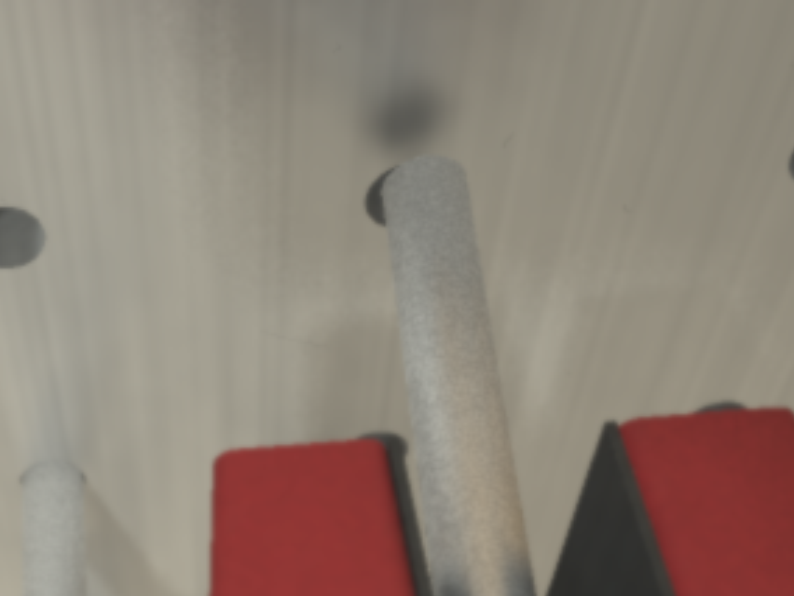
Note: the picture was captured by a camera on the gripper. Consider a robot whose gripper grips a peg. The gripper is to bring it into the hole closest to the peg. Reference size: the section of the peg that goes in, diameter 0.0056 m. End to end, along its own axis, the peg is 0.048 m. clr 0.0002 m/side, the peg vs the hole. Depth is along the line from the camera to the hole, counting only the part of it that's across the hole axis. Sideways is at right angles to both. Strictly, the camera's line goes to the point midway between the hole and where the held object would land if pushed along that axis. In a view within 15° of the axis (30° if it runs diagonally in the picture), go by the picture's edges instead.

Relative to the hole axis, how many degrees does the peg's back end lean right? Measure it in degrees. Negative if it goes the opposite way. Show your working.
Leading end at (423, 179)
30 mm back along its center line: (480, 571)
If it were straight, that would be at (512, 538)
The difference has a component of 39.2 px left
At about 18.67 px/mm, that's 39.2 / 18.67 = 2.1 mm
Its back end leans asin(2.1 / 30) = 4° that way, so its leading end points right
Answer: -4
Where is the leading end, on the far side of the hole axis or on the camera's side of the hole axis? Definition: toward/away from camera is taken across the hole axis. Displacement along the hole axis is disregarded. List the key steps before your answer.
Leading end at (423, 179), hole at (407, 196)
Gap along the axis ≈ 3.0 mm
Pushed straight in, it lands at (416, 151)
Its miss has a component of 39.9 px towards the camera
Scale that way ≈ 10.9 px/mm
Offset = 39.9 / 10.9 = 3.7 mm
Answer: Camera's side
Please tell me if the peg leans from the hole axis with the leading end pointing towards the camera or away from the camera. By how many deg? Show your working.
Leading end at (423, 179)
30 mm back along its center line: (480, 571)
If it were straight, that would be at (512, 538)
The difference has a component of 29.2 px away from the camera
At about 9.58 px/mm, that's 29.2 / 9.58 = 3.0 mm
Its back end leans asin(3.0 / 30) = 6° that way, so its leading end points towards the camera
Answer: 6° towards
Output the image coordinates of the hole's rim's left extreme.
(365, 209)
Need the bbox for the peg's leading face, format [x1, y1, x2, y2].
[389, 155, 457, 203]
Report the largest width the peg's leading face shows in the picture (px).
70
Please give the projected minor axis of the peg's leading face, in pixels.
45
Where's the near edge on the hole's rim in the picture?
(399, 165)
